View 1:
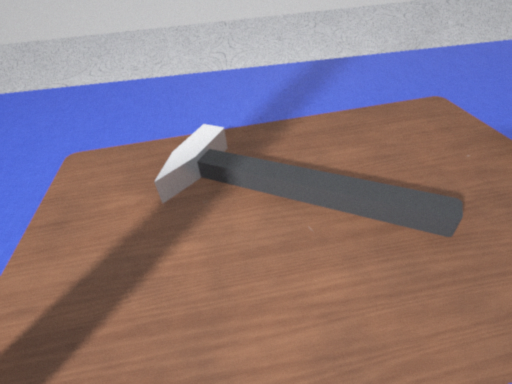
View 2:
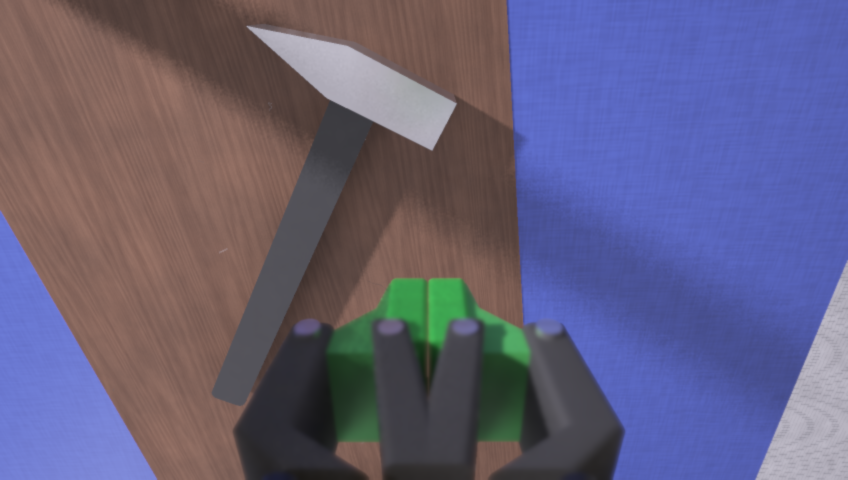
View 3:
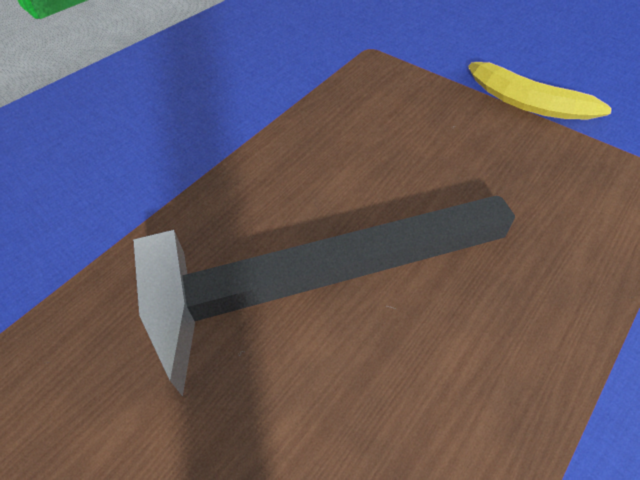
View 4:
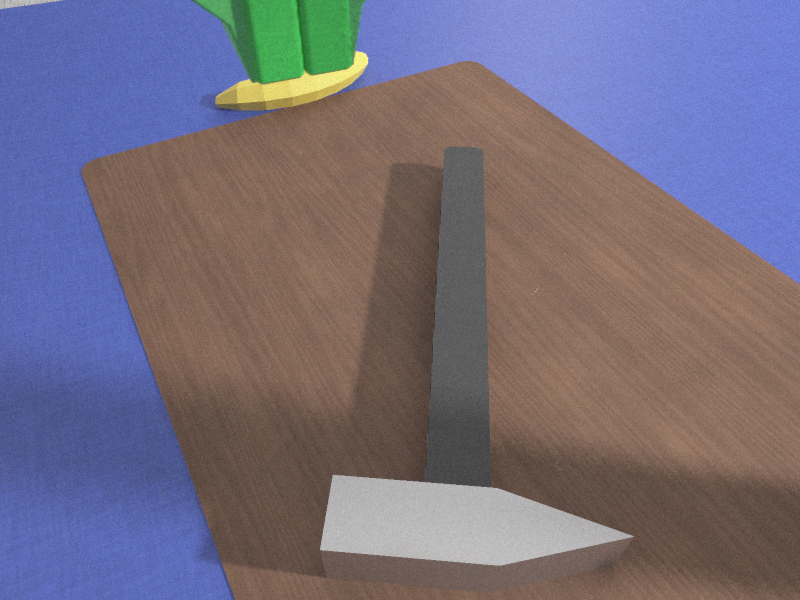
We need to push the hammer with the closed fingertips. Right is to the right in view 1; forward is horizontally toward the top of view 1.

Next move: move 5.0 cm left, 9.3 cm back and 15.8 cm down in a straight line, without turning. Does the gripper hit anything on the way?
No
